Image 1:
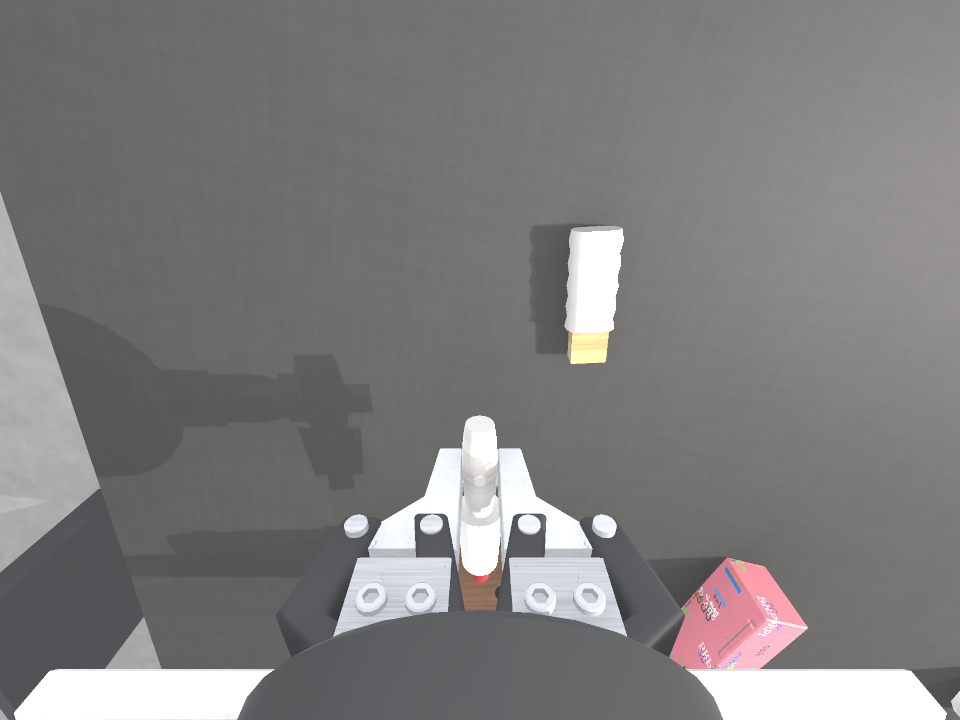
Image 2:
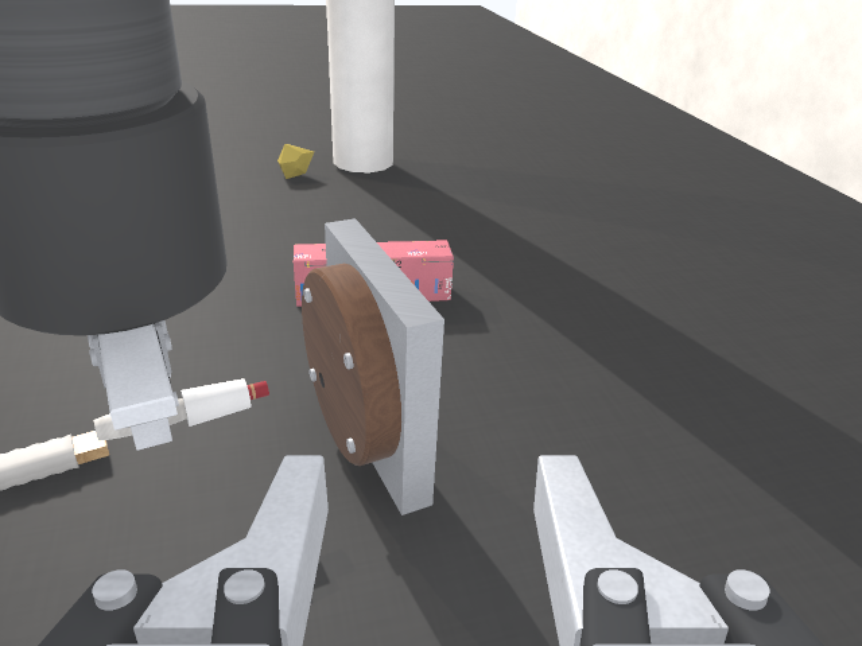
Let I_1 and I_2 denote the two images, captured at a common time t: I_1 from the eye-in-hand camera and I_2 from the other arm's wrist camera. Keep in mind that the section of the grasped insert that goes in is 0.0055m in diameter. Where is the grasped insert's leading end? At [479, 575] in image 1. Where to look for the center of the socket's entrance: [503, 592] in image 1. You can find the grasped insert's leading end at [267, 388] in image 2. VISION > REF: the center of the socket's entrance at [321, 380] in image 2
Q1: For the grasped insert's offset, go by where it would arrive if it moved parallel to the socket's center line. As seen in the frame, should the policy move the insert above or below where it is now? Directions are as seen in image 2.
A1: Below
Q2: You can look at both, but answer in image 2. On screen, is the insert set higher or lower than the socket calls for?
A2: higher
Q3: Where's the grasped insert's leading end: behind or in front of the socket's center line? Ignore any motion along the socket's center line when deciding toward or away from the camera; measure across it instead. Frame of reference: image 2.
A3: In front
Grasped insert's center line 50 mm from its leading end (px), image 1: [479, 446]
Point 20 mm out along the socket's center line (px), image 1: [505, 554]
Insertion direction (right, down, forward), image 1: [-0.01, 0.89, 0.46]
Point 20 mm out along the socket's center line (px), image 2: [271, 392]
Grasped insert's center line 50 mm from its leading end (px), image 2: [118, 424]
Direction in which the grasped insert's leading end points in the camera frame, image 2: [0.90, -0.21, 0.39]
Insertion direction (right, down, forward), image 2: [0.90, -0.21, 0.38]
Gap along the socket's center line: 23.0 mm
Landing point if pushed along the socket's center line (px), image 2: [327, 373]
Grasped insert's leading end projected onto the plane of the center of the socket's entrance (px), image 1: [479, 619]
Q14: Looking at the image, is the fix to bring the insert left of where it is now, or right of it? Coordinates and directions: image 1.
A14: The fix is to bring it right.
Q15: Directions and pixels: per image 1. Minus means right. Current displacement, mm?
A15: 8.0 mm
